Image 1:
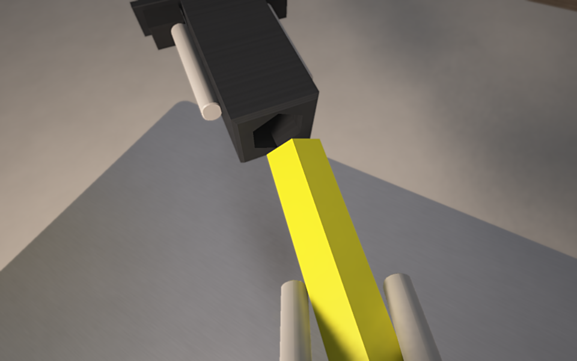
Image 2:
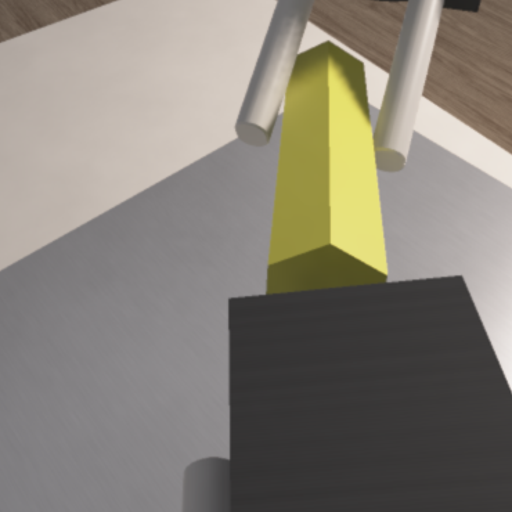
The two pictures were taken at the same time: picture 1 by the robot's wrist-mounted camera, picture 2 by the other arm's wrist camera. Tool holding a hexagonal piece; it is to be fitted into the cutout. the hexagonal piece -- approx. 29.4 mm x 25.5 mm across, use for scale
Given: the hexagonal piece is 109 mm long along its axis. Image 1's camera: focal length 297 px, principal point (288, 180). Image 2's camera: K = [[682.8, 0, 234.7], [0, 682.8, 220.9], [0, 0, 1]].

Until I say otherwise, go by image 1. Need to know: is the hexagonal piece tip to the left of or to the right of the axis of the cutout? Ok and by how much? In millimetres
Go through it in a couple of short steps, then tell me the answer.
Tip at (294, 153), cutout at (278, 132)
Gap along the axis ≈ 15.0 mm
Pushed straight in, it lands at (282, 129)
Its miss has a component of 4.9 px right
Scale that way ≈ 2.0 px/mm
Offset = 4.9 / 2.0 = 2.4 mm
=> 2.4 mm right
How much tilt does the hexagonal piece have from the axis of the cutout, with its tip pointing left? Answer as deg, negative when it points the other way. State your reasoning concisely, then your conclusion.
Tip at (294, 153)
50 mm back along its center line: (329, 255)
If it were straight, that would be at (342, 250)
The difference has a component of 13.9 px left
At about 2.39 px/mm, that's 13.9 / 2.39 = 5.8 mm
Its back end leans asin(5.8 / 50) = 7° that way, so its tip points right
=> -7
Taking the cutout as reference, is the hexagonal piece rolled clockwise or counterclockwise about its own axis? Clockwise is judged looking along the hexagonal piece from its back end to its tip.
counterclockwise
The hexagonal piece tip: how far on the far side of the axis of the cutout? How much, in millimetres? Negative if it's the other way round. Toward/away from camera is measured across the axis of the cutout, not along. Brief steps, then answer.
Image 1: tip at (294, 153), cutout at (278, 132)
Image 2: tip at (324, 295), cutout at (344, 348)
Let g be the gap along the axis, d the offset away from image 1's camera, and s the offset to the right in image 1
s ≈ 2.5 mm
In image 1 it looks 12.7 mm out along the axis: 0.86 g + 0.51 d = 12.7
In image 2 it looks 11.8 mm out along the axis: 0.74 g - 0.63 d + 0.25 s = 11.8
Solving: g = 14.9 mm, d = -0.2 mm
=> -0.2
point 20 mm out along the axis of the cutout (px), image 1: (294, 164)
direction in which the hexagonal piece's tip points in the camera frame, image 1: [-0.28, -0.88, 0.38]
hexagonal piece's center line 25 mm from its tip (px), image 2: (324, 227)
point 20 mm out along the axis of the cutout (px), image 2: (331, 282)
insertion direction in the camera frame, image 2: [0.01, 0.59, -0.80]
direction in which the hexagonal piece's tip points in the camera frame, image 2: [-0.10, 0.60, -0.80]
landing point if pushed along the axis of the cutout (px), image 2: (332, 346)
